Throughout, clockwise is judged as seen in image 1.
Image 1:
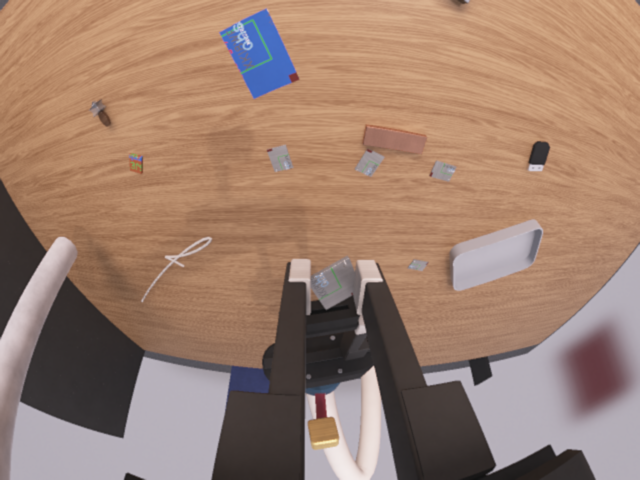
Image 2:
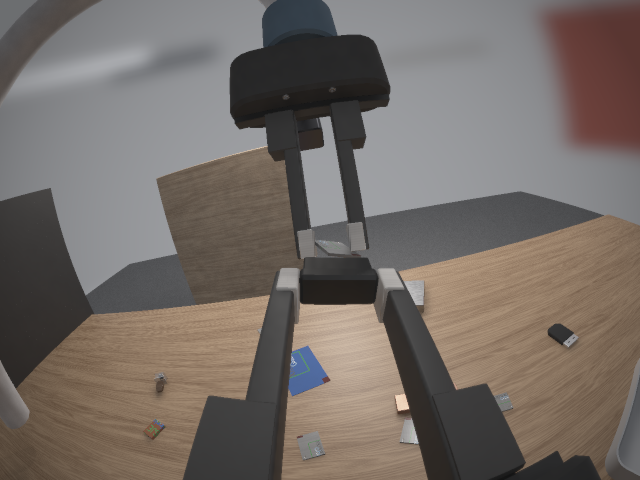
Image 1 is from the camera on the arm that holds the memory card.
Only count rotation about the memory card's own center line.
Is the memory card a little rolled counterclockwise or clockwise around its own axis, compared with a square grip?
counterclockwise

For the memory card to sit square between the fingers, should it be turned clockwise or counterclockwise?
clockwise
